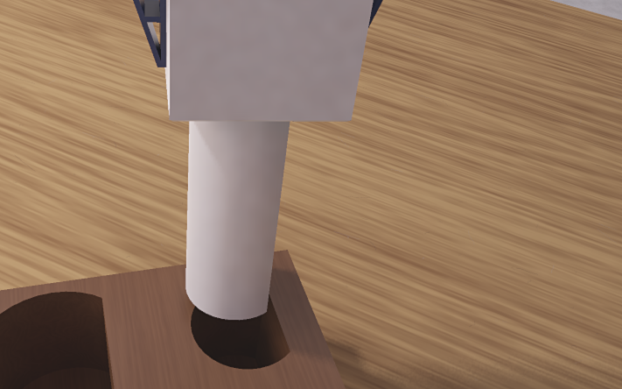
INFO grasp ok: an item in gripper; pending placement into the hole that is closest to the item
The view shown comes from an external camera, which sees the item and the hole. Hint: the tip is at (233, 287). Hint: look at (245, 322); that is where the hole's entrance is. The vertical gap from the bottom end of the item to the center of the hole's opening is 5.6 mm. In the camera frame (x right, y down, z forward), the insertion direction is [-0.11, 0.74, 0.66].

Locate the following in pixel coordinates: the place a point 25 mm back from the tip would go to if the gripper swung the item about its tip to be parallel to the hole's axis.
(237, 246)
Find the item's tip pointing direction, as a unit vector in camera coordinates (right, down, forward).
[-0.10, 0.81, 0.58]
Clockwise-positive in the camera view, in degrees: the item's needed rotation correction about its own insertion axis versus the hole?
-8°
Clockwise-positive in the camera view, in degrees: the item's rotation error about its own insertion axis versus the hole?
8°
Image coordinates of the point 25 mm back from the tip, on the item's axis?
(237, 241)
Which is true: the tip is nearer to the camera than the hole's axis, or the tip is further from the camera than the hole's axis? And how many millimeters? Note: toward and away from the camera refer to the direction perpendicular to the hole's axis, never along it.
14 mm further
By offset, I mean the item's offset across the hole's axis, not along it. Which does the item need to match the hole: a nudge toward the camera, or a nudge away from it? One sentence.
It needs a nudge toward the camera.
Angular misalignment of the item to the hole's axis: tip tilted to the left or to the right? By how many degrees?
1 deg right
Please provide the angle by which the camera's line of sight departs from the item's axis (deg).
47
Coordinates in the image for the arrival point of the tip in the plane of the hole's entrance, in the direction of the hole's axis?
(232, 296)
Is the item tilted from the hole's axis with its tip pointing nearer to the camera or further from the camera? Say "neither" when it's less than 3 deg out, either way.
Nearer
